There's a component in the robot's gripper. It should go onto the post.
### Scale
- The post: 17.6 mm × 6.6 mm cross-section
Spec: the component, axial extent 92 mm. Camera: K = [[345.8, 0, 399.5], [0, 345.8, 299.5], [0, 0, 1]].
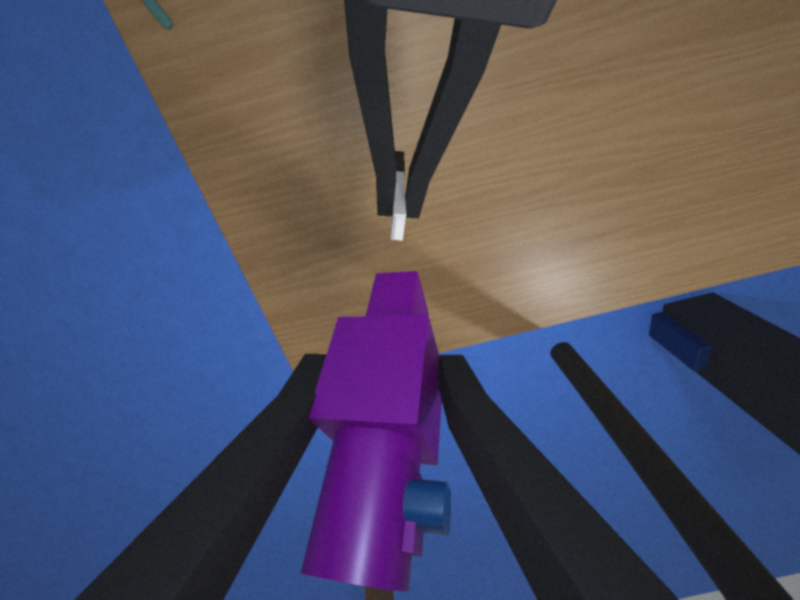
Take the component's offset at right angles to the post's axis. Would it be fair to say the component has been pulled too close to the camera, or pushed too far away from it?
pulled

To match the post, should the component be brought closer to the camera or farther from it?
Farther

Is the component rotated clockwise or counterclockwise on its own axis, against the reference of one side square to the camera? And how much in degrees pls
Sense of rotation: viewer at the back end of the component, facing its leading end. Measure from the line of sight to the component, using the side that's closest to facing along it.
Counterclockwise, 18 deg

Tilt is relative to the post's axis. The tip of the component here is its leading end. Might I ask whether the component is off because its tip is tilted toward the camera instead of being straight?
Yes

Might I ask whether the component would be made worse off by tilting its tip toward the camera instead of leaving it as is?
Yes

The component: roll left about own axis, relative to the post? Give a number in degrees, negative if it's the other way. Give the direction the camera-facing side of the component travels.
19

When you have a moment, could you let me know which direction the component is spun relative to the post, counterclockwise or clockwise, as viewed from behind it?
Counterclockwise

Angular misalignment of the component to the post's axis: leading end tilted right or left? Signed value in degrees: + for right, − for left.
9

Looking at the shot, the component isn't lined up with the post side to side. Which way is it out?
Right

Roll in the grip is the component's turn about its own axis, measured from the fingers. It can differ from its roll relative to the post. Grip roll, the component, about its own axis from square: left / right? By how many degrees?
Left, 15 deg
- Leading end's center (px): (403, 295)
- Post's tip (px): (398, 229)
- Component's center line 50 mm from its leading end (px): (383, 415)
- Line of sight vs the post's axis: 36 deg
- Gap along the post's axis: 62.2 mm
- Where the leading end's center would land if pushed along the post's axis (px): (400, 209)
